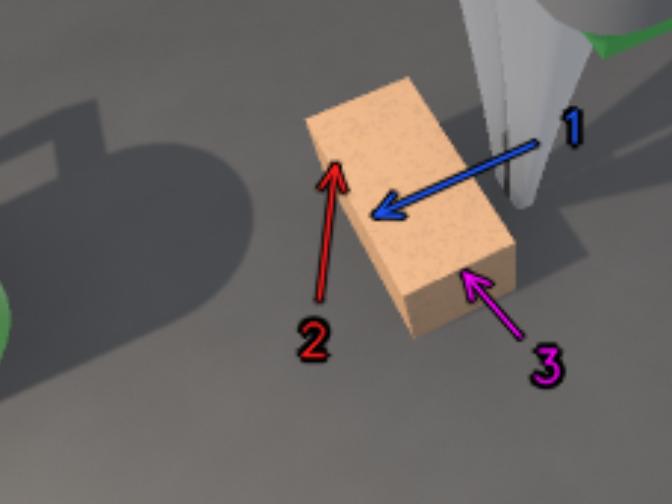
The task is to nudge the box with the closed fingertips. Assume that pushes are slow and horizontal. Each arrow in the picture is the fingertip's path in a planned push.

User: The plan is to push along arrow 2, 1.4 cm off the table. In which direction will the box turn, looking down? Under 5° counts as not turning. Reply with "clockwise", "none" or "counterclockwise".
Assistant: clockwise

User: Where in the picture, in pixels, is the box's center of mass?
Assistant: (411, 205)

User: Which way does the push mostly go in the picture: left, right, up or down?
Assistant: up
